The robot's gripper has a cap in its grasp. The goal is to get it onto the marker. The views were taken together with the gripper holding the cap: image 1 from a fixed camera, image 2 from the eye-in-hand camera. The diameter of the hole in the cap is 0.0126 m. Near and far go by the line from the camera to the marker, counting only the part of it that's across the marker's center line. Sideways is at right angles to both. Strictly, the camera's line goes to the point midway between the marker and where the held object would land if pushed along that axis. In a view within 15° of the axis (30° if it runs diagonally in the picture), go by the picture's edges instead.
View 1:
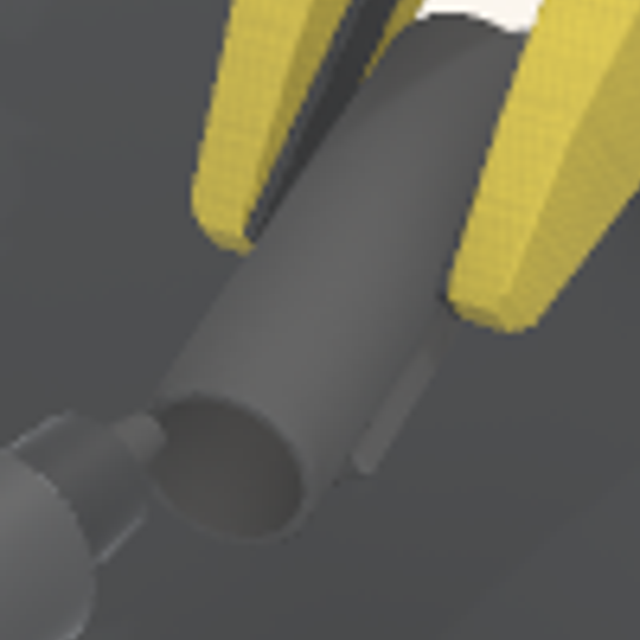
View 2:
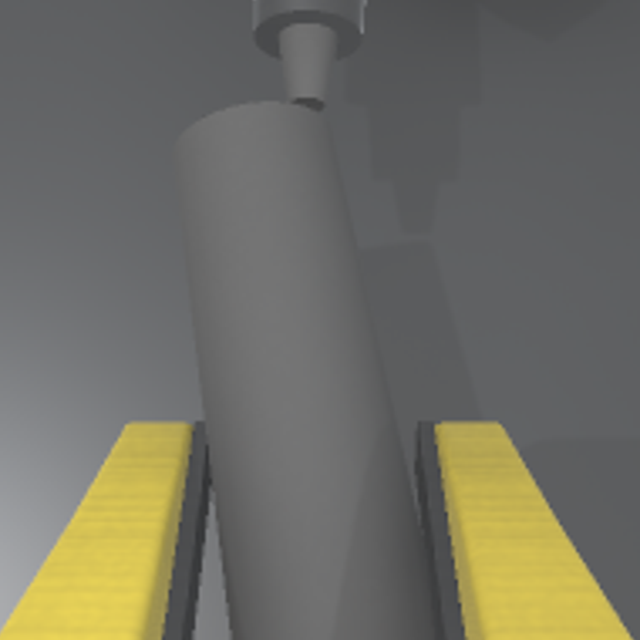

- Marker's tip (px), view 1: (146, 433)
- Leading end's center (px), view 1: (223, 469)
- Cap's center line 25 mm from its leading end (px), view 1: (351, 271)
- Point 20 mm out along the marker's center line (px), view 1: (300, 314)
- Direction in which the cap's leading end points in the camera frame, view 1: [-0.38, 0.59, -0.71]
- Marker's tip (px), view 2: (306, 105)
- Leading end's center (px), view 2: (252, 145)
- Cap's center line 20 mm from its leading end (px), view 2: (288, 353)
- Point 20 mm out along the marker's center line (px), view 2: (301, 326)
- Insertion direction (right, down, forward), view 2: [0.02, -0.90, 0.43]
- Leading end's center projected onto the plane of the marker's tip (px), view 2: (254, 118)
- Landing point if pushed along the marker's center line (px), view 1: (202, 485)
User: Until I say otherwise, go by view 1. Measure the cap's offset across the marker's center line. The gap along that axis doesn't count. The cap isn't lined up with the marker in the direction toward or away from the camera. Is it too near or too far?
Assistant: Too near
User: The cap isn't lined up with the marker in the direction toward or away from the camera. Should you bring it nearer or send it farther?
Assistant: Farther
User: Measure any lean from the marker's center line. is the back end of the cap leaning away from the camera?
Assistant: yes
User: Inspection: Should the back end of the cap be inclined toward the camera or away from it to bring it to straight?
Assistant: The back end should be inclined 2° toward the camera.
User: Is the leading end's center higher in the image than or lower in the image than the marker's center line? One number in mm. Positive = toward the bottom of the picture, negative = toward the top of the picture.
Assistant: 5.5
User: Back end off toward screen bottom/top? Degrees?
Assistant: Toward screen top, 13°
